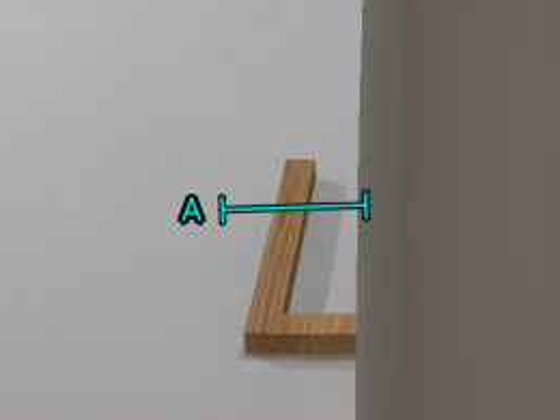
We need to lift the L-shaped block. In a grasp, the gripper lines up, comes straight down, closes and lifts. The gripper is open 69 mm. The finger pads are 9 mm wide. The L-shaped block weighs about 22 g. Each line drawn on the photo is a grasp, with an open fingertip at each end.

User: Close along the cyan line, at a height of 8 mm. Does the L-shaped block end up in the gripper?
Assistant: Yes.
